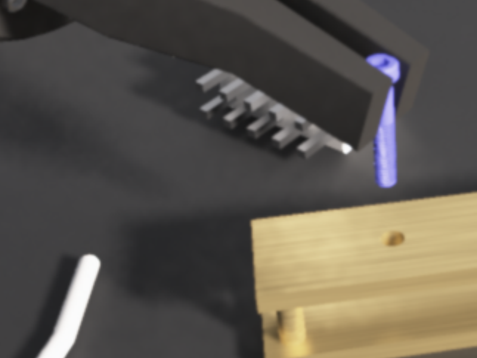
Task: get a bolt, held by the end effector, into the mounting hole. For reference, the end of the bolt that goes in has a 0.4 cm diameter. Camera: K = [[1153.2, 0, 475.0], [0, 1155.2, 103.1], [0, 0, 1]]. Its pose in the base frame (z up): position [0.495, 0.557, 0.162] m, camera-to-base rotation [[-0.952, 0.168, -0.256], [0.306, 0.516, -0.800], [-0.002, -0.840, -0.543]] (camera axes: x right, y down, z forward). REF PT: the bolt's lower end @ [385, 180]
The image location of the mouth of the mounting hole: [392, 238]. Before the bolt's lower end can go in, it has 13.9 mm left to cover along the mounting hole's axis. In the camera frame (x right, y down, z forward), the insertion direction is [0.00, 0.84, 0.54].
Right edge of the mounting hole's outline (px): [404, 237]
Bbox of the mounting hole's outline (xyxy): [380, 230, 404, 246]
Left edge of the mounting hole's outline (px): [380, 239]
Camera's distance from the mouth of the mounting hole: 22.7 cm
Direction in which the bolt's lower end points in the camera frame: [-0.01, 0.84, 0.55]
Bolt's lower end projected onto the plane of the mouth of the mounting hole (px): [388, 238]
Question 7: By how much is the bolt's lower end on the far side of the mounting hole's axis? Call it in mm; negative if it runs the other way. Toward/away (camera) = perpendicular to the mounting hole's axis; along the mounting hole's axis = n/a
0
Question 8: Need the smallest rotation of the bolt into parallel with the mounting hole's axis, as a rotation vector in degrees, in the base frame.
[1, 0, 0]
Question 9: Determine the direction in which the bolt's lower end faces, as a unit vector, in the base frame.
[0.01, -0.01, -1.00]
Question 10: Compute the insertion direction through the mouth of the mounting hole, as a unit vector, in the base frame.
[0.00, 0.00, -1.00]
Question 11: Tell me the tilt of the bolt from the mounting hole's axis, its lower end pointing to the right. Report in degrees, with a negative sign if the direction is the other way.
0
